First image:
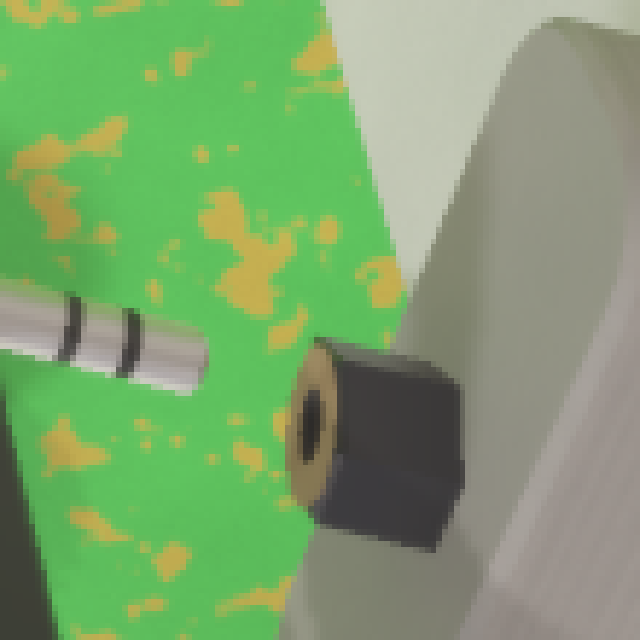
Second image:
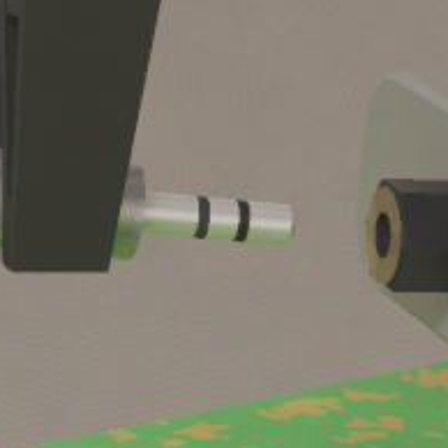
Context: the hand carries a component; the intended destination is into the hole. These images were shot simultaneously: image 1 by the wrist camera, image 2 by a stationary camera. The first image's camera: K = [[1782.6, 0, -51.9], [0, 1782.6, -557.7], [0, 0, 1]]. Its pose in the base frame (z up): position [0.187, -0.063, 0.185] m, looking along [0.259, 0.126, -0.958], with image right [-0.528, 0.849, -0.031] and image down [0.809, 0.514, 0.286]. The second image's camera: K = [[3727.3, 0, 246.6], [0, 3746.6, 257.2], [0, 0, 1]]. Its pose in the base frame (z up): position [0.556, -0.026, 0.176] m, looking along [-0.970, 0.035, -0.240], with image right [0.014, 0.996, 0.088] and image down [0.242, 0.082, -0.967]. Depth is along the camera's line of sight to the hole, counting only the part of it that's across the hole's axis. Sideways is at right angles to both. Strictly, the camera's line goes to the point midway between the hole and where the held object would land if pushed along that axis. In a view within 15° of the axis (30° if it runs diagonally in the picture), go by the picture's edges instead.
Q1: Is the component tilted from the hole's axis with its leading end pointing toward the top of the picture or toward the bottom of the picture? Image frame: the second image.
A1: down

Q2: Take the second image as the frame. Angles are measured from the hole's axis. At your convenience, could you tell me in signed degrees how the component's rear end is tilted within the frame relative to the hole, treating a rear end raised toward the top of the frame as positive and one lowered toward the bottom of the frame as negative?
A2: +4°

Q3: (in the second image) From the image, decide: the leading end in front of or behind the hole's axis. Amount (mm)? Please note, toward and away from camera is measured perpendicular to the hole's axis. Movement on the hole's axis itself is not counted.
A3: 2 mm behind

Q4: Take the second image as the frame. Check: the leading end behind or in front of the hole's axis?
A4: behind

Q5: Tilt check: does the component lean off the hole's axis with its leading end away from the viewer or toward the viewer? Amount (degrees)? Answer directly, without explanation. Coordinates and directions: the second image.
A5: 3 degrees toward

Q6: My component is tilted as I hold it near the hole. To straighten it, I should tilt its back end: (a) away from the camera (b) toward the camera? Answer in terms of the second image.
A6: b
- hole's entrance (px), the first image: [311, 425]
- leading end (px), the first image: [200, 362]
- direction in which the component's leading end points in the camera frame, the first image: [0.95, 0.30, 0.12]
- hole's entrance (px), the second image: [383, 235]
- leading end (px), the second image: [291, 225]
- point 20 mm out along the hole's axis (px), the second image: [159, 233]
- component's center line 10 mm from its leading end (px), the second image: [178, 215]
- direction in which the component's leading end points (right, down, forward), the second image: [0.96, 0.08, 0.27]
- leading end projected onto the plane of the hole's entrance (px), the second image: [372, 226]
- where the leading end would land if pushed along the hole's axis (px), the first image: [325, 391]

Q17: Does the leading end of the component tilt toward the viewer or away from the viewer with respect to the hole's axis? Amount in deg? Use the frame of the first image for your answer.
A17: 5 degrees away

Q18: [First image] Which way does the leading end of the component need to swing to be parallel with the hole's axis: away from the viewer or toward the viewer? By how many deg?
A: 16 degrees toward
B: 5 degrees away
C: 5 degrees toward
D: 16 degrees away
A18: C
